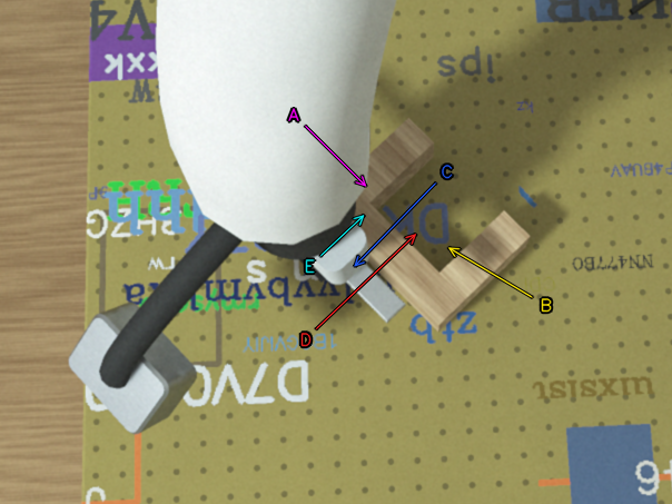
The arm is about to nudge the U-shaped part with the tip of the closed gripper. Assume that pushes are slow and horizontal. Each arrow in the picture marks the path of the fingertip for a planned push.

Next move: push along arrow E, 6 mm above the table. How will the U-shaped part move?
It slides, and turns clockwise by about 15° (seen from above).
